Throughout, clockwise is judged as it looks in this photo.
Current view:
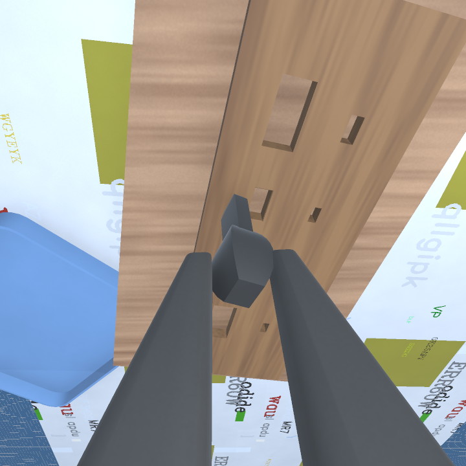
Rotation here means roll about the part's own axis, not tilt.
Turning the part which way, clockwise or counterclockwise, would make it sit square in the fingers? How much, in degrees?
25° counterclockwise
